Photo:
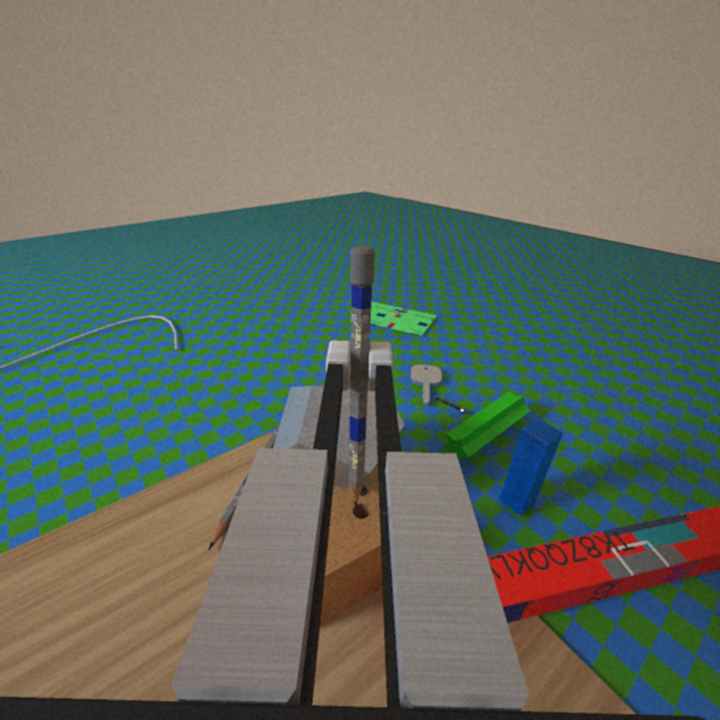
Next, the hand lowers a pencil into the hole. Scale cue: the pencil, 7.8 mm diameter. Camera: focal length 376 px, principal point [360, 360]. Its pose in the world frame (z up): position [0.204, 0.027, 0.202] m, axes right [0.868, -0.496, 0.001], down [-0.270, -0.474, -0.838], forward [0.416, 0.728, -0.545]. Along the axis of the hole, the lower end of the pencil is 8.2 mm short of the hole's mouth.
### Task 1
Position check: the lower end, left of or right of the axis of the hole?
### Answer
Left
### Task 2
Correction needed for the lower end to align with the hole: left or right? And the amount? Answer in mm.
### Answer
Right, 2.9 mm
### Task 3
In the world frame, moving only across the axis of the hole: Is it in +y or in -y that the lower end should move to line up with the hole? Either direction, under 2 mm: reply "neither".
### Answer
neither
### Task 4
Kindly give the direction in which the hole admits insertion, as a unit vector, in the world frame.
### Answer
[0.00, 0.00, -1.00]
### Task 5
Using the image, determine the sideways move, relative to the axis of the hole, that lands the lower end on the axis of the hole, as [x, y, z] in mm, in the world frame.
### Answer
[3.9, 1.1, 0.0]
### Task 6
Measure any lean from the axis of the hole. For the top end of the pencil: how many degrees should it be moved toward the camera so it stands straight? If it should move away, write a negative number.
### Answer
+4°
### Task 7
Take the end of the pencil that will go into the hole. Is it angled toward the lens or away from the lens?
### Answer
Toward the lens
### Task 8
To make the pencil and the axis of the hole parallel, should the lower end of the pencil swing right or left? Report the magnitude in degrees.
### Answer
Right, 1°
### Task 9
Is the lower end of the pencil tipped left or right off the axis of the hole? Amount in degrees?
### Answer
Left, 1°
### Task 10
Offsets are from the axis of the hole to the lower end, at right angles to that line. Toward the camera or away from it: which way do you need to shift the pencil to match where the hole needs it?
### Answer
Away
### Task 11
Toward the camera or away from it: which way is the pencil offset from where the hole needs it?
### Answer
Toward
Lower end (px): [355, 505]
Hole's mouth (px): [361, 510]
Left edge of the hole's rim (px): [352, 510]
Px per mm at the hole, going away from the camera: 1.8
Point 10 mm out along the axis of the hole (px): [361, 497]
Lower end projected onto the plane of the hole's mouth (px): [355, 516]
